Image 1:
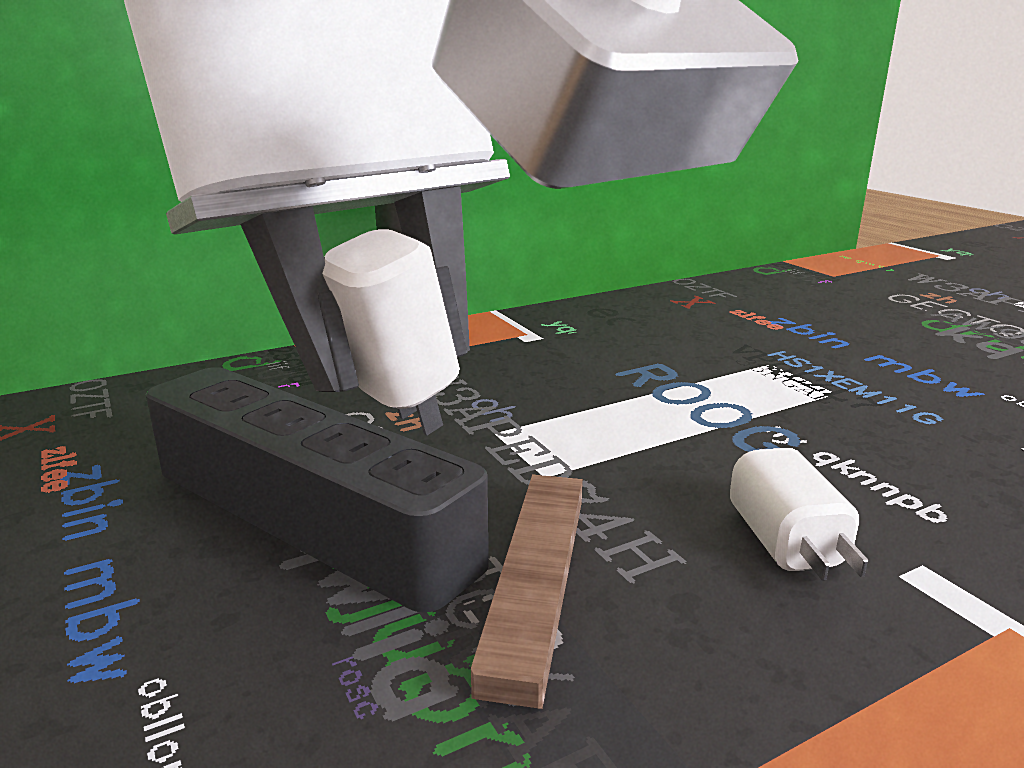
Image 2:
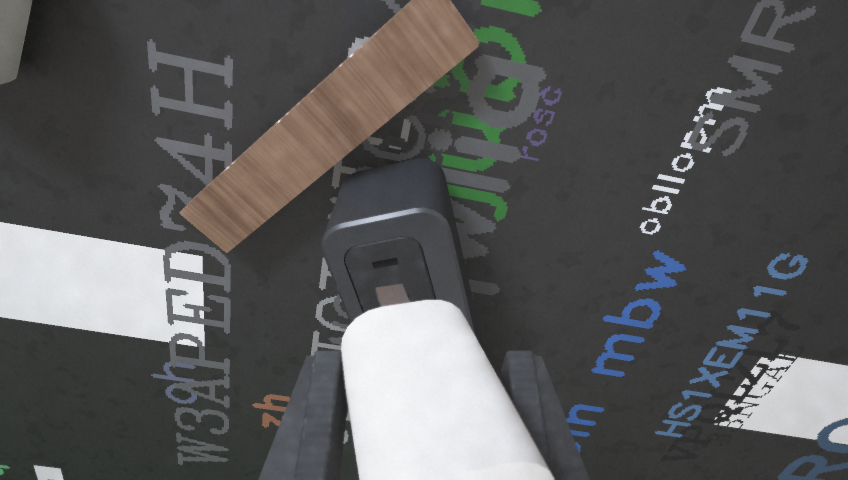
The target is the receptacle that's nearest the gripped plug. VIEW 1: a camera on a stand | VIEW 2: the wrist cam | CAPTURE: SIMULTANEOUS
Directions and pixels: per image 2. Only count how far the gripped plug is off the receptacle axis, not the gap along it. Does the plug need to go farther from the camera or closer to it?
Farther from the camera, by 6 mm.
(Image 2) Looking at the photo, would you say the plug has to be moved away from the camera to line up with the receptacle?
Yes
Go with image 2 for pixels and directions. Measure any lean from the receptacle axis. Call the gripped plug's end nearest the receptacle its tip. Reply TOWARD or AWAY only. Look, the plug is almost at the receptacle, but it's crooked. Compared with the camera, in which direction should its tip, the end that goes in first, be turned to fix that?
TOWARD
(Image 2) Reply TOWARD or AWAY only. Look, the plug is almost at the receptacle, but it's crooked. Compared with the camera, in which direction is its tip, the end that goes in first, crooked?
AWAY
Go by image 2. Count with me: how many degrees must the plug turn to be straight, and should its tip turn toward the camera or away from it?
4 degrees, toward the camera.
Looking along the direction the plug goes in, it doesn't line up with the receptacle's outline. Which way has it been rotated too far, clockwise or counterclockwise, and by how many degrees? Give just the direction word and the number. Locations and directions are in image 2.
clockwise 13
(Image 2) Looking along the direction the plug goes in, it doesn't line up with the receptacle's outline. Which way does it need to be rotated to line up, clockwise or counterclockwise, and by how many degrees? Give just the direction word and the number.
counterclockwise 13
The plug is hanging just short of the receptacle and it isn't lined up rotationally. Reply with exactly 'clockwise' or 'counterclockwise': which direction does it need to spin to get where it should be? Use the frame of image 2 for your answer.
counterclockwise
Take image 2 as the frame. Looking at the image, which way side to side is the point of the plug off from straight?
Left
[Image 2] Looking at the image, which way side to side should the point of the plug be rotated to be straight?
Right
